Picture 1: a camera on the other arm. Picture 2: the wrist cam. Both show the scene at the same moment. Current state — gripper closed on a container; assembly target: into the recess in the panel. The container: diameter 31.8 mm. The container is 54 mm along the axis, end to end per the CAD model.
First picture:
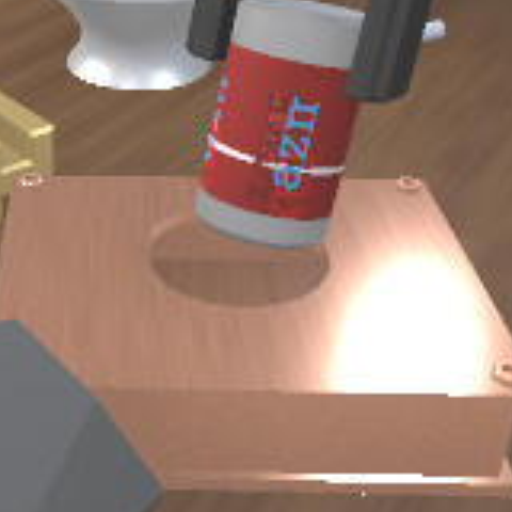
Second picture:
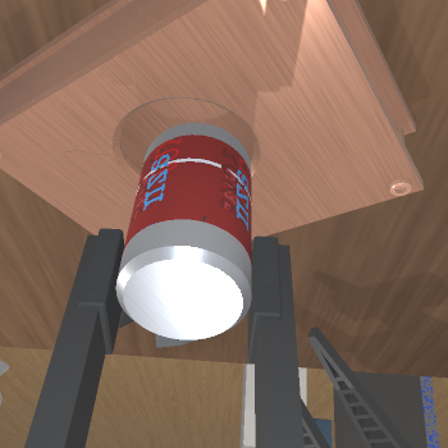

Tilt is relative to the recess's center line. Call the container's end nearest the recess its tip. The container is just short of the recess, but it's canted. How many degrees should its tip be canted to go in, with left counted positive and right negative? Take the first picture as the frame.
-7°

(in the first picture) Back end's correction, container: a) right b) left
b

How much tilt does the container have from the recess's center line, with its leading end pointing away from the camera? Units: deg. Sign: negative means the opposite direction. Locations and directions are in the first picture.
-14

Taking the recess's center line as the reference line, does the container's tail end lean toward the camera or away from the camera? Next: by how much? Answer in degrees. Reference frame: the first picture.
14° away
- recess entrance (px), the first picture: (235, 252)
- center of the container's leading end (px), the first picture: (258, 227)
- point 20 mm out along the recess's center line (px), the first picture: (241, 181)
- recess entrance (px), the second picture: (185, 154)
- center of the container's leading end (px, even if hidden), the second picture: (197, 167)
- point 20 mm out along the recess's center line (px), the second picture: (179, 207)
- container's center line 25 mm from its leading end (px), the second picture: (191, 221)
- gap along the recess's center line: 0.0073 m
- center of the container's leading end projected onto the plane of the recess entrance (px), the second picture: (199, 148)
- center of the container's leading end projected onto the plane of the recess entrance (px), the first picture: (255, 252)
